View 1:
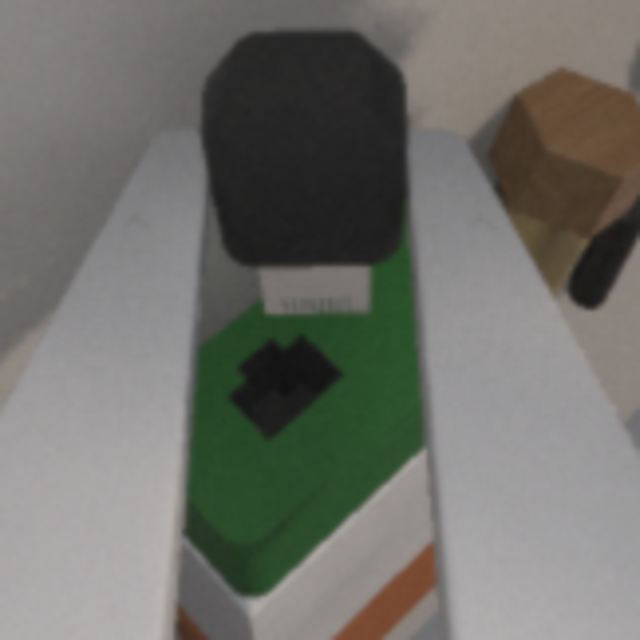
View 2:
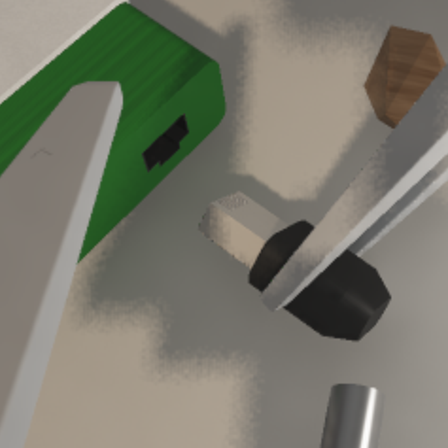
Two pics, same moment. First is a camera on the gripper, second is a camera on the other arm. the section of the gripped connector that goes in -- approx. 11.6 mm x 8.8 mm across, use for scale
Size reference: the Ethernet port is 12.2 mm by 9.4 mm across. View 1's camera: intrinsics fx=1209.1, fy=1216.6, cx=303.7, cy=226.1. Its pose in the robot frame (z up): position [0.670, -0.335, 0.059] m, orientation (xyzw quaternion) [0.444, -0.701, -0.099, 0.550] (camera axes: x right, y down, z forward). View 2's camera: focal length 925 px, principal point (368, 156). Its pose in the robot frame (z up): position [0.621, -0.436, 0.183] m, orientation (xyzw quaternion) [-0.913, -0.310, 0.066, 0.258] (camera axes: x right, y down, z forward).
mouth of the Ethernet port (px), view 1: (286, 385)
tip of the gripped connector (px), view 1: (318, 287)
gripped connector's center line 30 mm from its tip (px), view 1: (305, 131)
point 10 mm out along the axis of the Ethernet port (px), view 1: (284, 351)
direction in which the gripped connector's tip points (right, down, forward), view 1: [0.05, 0.52, 0.85]
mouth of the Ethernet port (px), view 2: (166, 142)
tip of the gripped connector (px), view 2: (218, 209)
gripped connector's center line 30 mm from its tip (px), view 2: (335, 291)
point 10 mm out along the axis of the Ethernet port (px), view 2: (201, 167)
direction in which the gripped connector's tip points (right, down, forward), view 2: [-0.81, -0.53, 0.24]
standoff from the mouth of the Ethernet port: 19 mm
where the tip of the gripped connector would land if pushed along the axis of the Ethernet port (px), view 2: (148, 158)
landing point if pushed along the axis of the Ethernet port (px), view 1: (316, 360)

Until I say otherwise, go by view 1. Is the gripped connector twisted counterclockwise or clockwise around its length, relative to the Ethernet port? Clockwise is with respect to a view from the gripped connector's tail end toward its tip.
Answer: clockwise

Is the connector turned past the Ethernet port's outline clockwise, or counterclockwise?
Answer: clockwise

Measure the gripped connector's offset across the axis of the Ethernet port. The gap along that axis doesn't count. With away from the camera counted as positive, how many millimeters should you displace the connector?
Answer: -3 mm

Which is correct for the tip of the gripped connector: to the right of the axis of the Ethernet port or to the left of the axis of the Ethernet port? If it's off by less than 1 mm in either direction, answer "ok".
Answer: right

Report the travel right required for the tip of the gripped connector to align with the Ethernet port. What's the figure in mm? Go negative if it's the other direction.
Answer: -4

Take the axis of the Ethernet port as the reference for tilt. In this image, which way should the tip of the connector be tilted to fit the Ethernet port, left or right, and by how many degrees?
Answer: Left, 2.6 degrees

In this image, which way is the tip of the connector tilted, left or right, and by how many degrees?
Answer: Right, 2.6 degrees
